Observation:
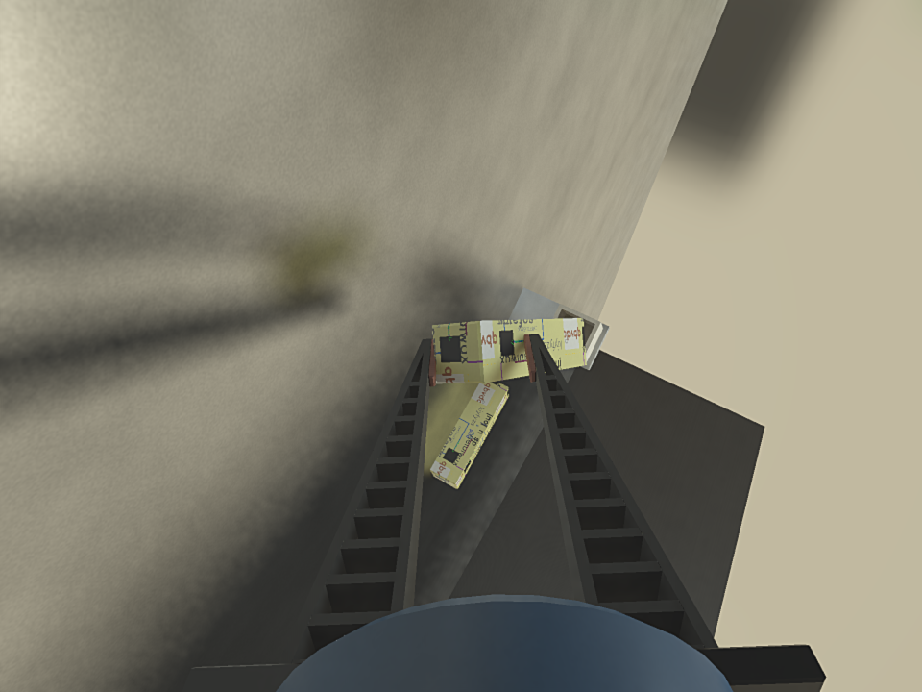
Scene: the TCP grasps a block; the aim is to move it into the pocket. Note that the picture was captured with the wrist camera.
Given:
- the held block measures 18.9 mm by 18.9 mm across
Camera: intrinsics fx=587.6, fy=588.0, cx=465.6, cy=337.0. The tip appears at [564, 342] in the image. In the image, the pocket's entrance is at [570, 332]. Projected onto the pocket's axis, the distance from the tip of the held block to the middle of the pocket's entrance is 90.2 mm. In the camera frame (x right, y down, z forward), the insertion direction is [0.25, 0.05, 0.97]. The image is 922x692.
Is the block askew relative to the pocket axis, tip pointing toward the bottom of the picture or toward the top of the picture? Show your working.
Tip at [564, 342]
50 mm back along its center line: [497, 349]
If it were straight, that would be at [551, 335]
The difference has a component of 12.4 px toward the bottom of the picture
At about 2.97 px/mm, that's 12.4 / 2.97 = 4.2 mm
Its tail end leans asin(4.2 / 50) = 5° that way, so its tip points toward the top of the picture
Final answer: Up
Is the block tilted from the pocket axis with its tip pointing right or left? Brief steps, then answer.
Tip at [564, 342]
50 mm back along its center line: [497, 349]
If it were straight, that would be at [551, 335]
The difference has a component of 55.8 px left
At about 2.95 px/mm, that's 55.8 / 2.95 = 18.9 mm
Its tail end leans asin(18.9 / 50) = 22° that way, so its tip points right
Final answer: Right
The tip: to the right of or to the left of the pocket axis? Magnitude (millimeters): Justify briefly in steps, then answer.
Tip at [564, 342], pocket at [570, 332]
Gap along the axis ≈ 90.2 mm
Pushed straight in, it lands at [578, 350]
Its miss has a component of 7.5 px right
Scale that way ≈ 1.81 px/mm
Offset = 7.5 / 1.81 = 4.1 mm
Final answer: Right, 4.1 mm
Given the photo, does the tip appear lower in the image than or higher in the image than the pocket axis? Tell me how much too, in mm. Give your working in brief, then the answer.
Tip at [564, 342], pocket at [570, 332]
Gap along the axis ≈ 90.2 mm
Pushed straight in, it lands at [578, 350]
Its miss has a component of 17.3 px toward the bottom of the picture
Scale that way ≈ 1.78 px/mm
Offset = 17.3 / 1.78 = 9.7 mm
Final answer: Lower, 9.7 mm
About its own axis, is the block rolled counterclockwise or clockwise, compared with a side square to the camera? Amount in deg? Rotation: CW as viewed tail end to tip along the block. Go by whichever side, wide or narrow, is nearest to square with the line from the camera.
Clockwise, 2°
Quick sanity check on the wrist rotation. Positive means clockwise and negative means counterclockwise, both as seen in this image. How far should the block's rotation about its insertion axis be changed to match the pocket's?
28°
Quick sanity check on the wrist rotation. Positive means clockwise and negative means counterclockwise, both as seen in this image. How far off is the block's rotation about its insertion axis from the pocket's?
-28°
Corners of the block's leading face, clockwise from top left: [544, 323], [582, 320], [585, 363], [547, 364]
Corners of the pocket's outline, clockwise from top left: [561, 308], [595, 324], [579, 357], [546, 341]
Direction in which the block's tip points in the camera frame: [0.59, -0.04, 0.80]
